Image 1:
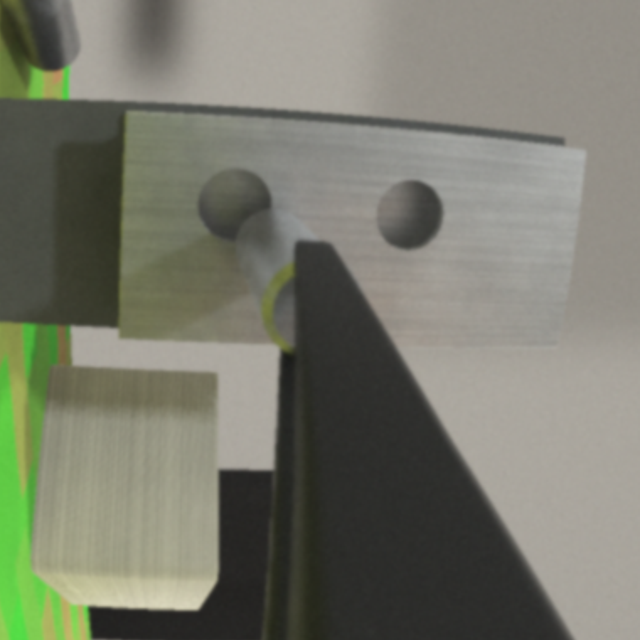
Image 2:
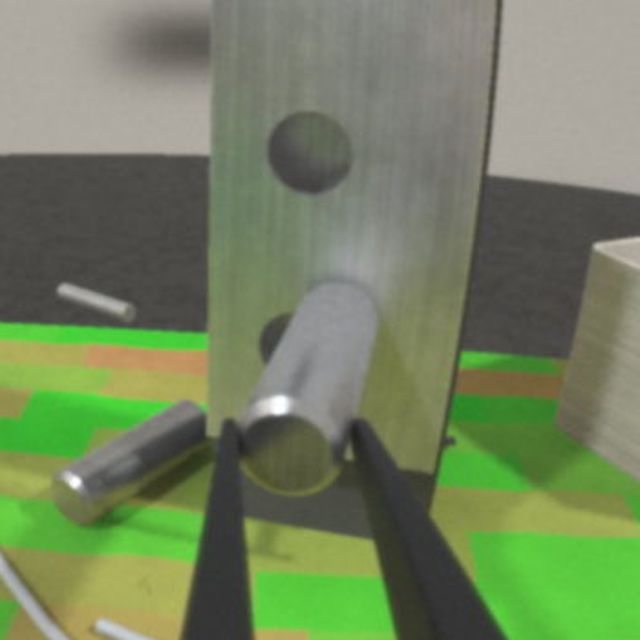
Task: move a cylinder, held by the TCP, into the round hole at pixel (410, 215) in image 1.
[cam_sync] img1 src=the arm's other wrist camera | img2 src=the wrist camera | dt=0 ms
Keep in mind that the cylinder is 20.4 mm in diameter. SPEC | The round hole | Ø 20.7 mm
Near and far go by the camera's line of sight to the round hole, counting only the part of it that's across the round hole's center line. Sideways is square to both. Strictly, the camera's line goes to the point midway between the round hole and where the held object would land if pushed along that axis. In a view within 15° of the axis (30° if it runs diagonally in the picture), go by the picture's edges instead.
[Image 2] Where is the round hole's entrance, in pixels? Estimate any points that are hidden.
[309, 154]
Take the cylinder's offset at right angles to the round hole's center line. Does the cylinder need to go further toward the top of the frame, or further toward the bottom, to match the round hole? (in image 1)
Further toward the top
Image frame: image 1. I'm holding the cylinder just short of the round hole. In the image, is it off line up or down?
down
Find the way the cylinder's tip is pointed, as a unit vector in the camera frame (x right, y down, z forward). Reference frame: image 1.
[-0.05, -0.22, 0.97]
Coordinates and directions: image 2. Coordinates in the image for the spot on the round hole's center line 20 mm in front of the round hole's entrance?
[292, 169]
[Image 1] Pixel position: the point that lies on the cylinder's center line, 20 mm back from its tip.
[281, 259]
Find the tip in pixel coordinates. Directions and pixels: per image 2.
[338, 318]
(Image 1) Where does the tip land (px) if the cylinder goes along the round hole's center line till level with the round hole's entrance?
[270, 243]
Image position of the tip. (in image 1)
[271, 244]
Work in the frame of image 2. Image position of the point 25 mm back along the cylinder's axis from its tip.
[322, 360]
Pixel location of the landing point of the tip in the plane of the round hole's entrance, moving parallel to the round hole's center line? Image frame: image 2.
[339, 316]
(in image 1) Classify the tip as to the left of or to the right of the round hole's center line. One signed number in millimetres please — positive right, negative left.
-40.8
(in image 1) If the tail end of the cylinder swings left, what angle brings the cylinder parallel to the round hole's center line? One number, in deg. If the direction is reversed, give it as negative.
0
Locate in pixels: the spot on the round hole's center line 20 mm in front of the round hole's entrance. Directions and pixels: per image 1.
[434, 227]
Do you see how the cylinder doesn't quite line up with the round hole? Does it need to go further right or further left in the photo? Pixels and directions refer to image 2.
It needs to go further left.
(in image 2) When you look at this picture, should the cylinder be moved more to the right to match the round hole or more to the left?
left
